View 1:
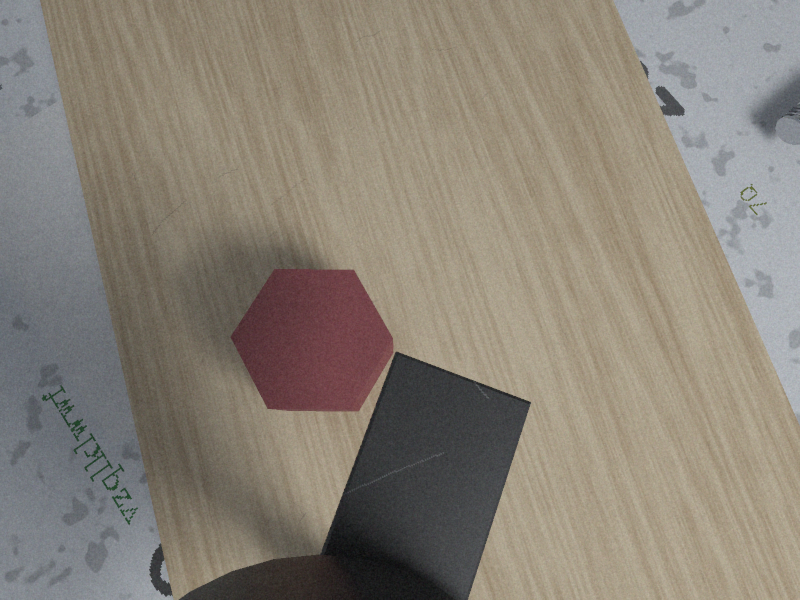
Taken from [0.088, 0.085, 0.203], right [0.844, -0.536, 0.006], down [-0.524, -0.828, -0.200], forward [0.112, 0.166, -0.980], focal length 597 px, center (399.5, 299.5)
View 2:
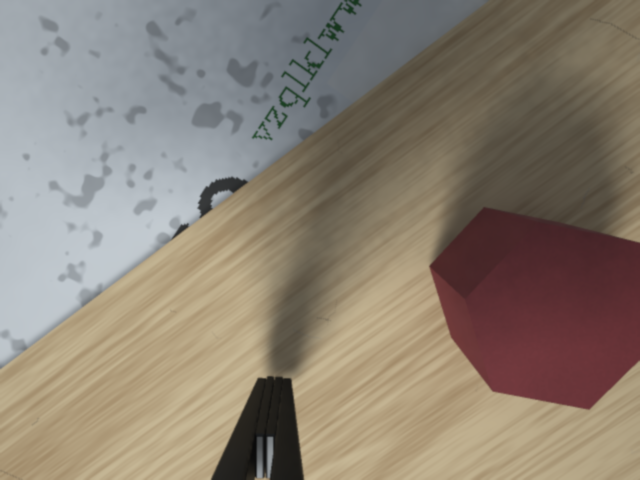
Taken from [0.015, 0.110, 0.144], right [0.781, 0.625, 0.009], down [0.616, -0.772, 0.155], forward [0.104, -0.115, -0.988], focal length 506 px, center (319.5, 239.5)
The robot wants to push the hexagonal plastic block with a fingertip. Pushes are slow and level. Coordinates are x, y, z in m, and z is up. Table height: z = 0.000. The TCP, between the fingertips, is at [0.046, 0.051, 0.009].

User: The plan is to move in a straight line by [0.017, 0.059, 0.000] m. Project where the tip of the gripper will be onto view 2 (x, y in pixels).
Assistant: [456, 269]

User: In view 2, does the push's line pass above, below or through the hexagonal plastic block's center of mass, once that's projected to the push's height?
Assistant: Above it

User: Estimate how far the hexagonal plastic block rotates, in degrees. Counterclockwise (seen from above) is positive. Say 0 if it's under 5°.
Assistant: -21

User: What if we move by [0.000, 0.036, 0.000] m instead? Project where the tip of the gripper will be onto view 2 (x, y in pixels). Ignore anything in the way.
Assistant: [355, 297]

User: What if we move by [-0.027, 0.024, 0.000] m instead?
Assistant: [250, 271]
